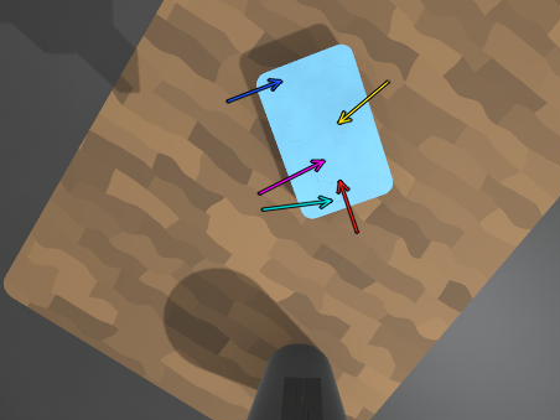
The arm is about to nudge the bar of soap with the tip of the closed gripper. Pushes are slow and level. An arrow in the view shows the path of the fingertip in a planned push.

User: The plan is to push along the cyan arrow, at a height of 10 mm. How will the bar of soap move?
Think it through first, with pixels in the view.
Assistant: The push goes from [262, 209] to [330, 201].
In the view, it goes mostly right.
The center of mass is at [325, 134].
The push's line passes below the center of mass.
Pushing right, below the center of mass, turns it counterclockwise.
Answer: It slides, and turns counterclockwise by about 25° (seen from above).
